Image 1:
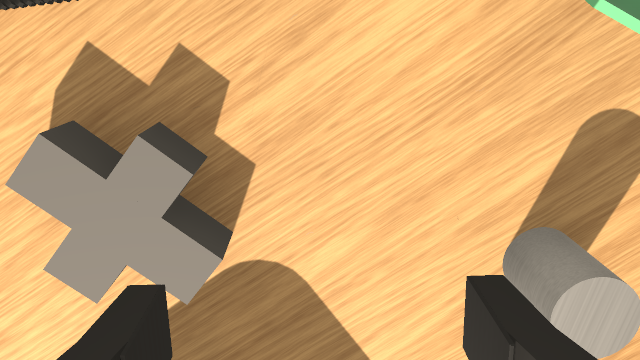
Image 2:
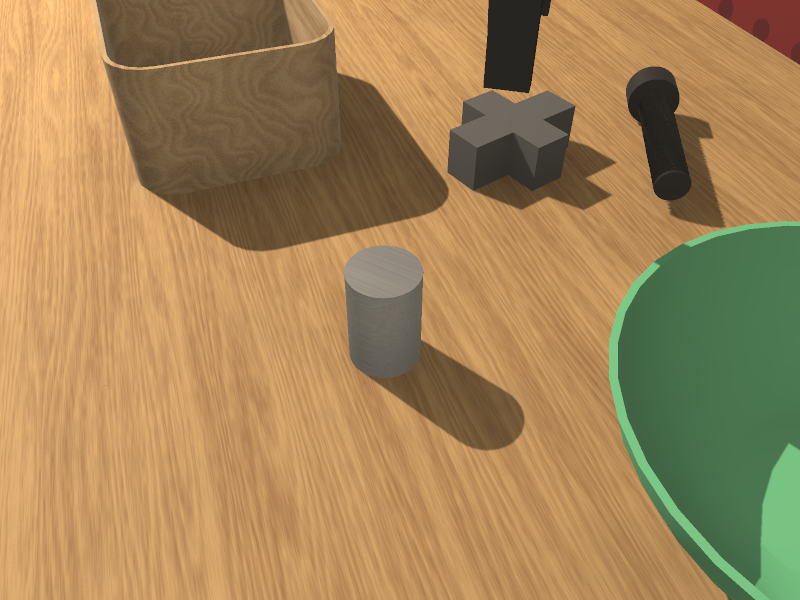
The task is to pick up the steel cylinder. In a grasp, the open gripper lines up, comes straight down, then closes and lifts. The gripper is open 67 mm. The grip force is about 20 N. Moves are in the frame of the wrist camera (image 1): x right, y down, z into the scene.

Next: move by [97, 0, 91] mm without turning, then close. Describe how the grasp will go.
It's held firmly, and lifts cleanly.
